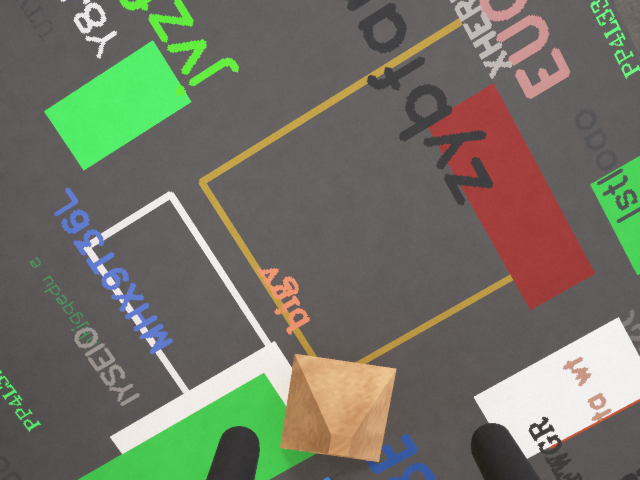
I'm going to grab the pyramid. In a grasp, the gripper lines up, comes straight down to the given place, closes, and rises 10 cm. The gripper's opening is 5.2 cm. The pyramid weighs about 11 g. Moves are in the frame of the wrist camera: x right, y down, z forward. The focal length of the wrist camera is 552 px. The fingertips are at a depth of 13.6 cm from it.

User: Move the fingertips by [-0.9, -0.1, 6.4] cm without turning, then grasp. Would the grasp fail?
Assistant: Yes
